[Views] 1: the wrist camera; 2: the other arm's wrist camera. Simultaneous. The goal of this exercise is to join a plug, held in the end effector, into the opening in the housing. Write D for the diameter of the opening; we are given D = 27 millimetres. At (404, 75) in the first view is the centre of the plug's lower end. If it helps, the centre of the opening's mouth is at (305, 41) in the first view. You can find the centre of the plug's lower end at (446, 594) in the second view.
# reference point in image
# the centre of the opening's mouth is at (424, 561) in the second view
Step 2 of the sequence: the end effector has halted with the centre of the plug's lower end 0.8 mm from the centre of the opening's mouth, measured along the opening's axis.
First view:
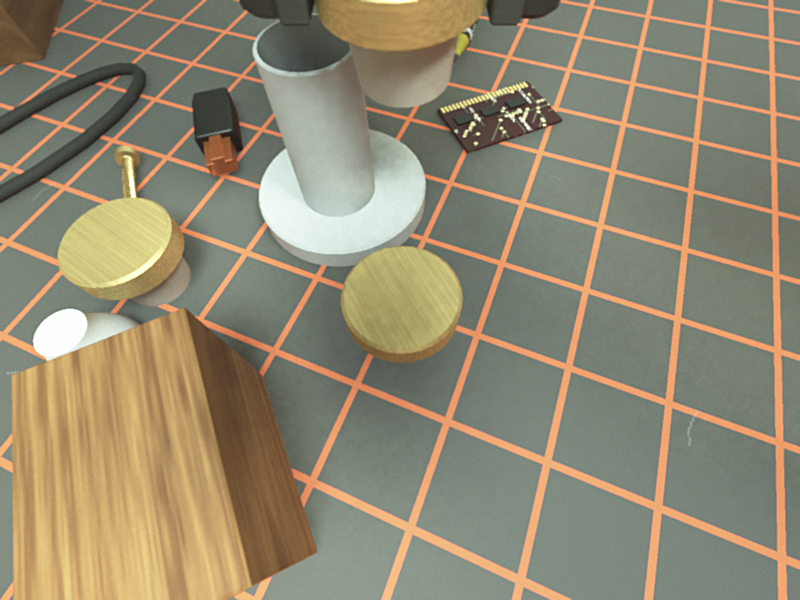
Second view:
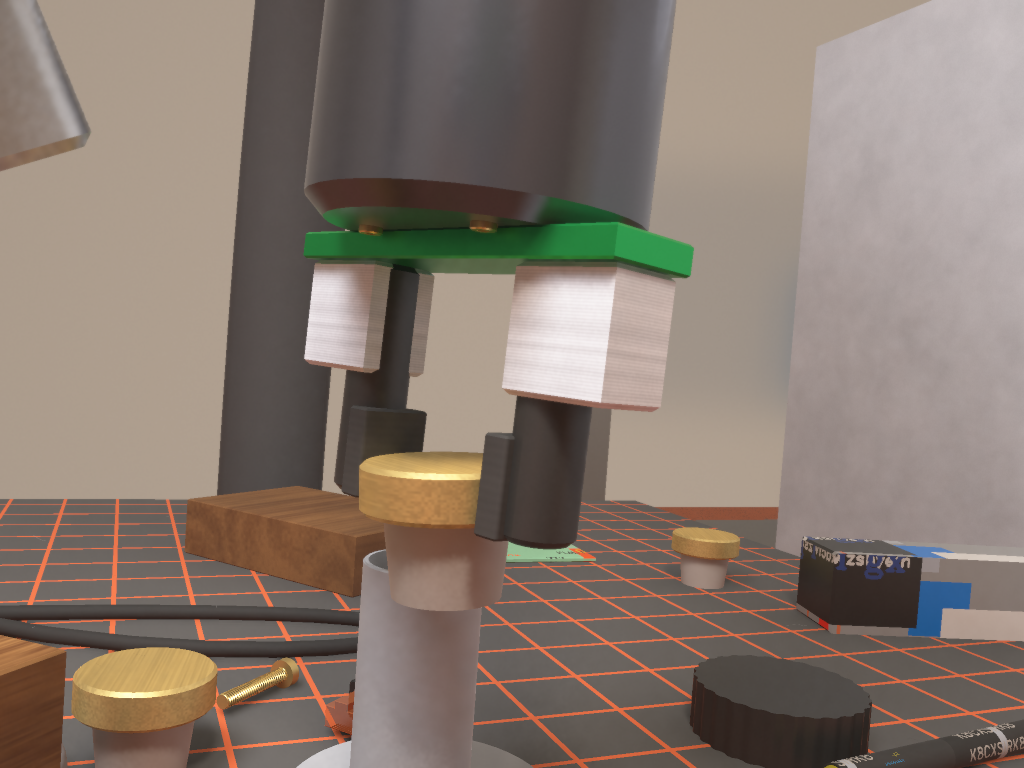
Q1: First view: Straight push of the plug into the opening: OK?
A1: Not yet. Tilt the plug's upper end 2.3° away from the camera, pivoting on its lower end. Shift the plug 25 mm left and 21 mm away from the camera. Then push it straight in.
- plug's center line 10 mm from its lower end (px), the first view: (402, 35)
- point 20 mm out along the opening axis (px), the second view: (429, 479)
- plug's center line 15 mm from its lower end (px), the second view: (447, 523)
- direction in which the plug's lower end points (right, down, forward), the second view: [-0.02, 1.00, 0.05]
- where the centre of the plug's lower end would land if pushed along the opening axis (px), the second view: (446, 598)
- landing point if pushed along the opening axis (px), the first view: (404, 78)

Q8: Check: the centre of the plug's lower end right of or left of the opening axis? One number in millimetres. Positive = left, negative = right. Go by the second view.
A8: -5

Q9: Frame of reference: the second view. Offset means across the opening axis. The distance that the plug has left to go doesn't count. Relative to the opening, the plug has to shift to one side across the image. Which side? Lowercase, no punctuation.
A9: left
